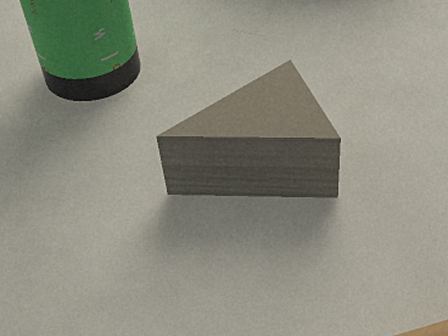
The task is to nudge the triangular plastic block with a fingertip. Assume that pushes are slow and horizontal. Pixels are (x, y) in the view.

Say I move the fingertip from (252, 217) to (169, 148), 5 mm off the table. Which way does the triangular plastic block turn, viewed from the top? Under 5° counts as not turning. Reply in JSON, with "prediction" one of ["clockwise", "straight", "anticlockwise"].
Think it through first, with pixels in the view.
In the view, it goes mostly left.
The center of mass is at (264, 139). Projected to the push's height, it's at (265, 160).
The push's line passes below the center of mass.
Pushing left, below the center of mass, turns it clockwise.
Answer: {"prediction": "clockwise"}
